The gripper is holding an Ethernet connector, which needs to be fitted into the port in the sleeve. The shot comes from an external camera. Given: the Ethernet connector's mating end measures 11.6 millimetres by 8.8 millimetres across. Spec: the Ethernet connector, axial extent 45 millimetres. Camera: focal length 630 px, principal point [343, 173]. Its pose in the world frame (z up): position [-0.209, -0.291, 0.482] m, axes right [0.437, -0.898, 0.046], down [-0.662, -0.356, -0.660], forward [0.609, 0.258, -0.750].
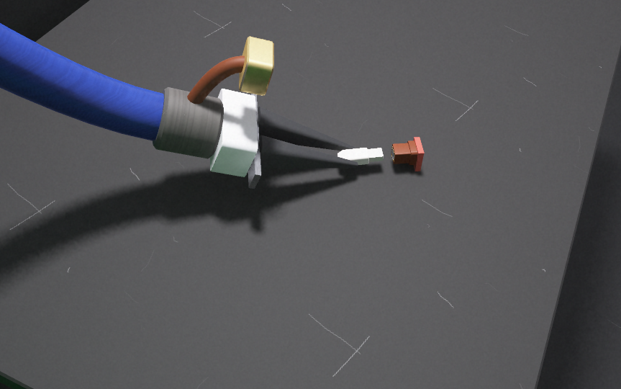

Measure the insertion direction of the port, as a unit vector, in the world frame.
[0.55, -0.84, 0.00]
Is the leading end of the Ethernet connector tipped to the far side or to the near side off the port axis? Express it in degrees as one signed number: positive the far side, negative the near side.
-1
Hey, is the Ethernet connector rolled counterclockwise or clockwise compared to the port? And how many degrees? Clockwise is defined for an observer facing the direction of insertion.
Can't tell exactly from this view: probably between 8 deg clockwise and 33 deg counterclockwise. I'd look again from closer, or from another side.
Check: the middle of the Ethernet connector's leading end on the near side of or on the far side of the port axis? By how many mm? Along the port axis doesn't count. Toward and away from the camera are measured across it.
Unclear from this view: somewhere between 10.0 mm to the near side and 11.0 mm to the far side. I'd look again from closer, or from another side.
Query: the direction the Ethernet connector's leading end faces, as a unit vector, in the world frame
[0.56, -0.83, 0.05]
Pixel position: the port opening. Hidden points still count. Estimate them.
[393, 154]
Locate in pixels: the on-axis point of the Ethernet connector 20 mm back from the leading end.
[362, 156]
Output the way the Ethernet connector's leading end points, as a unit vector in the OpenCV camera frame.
[0.99, -0.11, 0.09]
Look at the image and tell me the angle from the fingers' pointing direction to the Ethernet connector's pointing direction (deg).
24
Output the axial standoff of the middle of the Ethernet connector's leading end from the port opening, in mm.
11.1
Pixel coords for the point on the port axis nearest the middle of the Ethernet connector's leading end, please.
[382, 154]
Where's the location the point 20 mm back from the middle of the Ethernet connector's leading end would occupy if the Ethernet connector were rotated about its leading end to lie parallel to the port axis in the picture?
[362, 155]
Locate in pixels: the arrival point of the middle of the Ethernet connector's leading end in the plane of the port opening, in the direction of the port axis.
[393, 153]
